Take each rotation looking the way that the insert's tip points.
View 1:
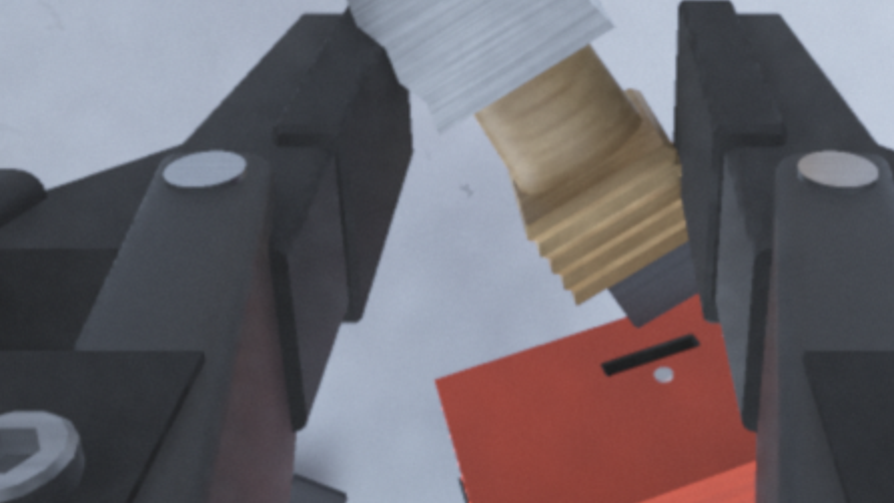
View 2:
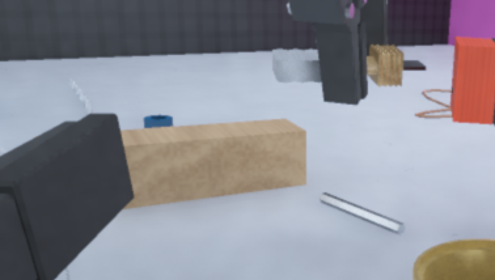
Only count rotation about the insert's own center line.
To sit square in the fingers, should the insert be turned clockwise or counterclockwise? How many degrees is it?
13° clockwise
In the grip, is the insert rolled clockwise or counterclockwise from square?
Counterclockwise
